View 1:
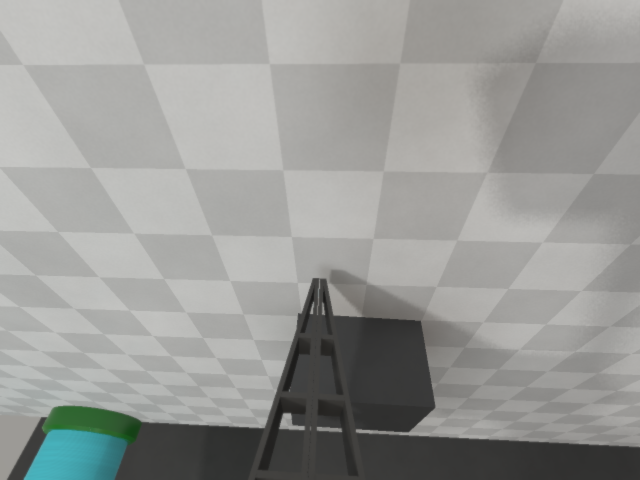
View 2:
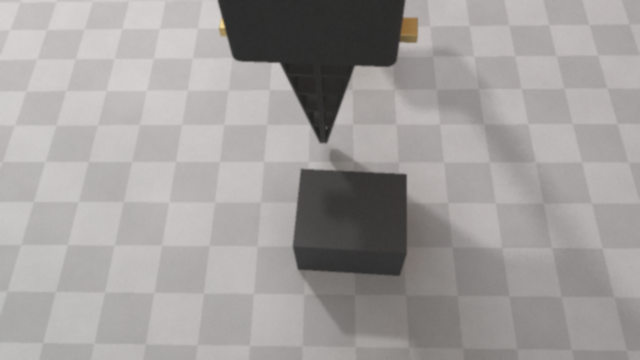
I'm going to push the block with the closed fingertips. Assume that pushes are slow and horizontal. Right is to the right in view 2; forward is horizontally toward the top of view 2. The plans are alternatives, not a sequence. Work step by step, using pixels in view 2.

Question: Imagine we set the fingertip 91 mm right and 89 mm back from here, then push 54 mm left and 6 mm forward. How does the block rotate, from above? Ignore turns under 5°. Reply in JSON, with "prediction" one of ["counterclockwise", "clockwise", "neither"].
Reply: Center of mass: (350, 223)
Path: (480, 264) to (386, 255)
Looking along the push, its line passes 14 mm left of the center of mass.
Pushing on the left turns it clockwise.
Answer: {"prediction": "clockwise"}

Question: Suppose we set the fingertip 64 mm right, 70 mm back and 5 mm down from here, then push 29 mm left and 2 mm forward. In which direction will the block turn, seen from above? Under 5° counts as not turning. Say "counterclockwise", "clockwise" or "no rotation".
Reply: Center of mass: (350, 223)
Path: (429, 237) to (381, 234)
The line of the push goes through the center of mass.
That leaves almost no lever to turn it.
Answer: no rotation

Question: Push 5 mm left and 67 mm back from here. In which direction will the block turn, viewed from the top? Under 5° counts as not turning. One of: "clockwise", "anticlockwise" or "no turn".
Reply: Center of mass: (350, 223)
Path: (323, 137) to (315, 231)
Looking along the push, its line passes 21 mm right of the center of mass.
Pushing on the right turns it counterclockwise.
Answer: anticlockwise

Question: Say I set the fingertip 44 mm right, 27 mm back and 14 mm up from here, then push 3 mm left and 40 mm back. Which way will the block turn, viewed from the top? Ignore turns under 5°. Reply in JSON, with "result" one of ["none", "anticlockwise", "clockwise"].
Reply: Center of mass: (350, 223)
Path: (394, 162) to (394, 222)
Looking along the push, its line passes 25 mm left of the center of mass.
Pushing on the left turns it clockwise.
Answer: {"result": "clockwise"}

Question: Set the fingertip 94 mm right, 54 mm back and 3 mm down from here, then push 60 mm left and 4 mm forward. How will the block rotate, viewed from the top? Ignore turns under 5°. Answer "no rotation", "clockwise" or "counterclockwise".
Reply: Center of mass: (350, 223)
Path: (475, 212) to (378, 206)
Looking along the push, its line passes 18 mm right of the center of mass.
Pushing on the right turns it counterclockwise.
Answer: counterclockwise

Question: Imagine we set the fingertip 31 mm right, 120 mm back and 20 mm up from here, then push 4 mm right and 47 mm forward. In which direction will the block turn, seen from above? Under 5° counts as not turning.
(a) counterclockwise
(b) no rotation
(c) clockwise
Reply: Center of mass: (350, 223)
Path: (383, 309) to (384, 227)
Looking along the push, its line passes 19 mm right of the center of mass.
Pushing on the right turns it counterclockwise.
Answer: a
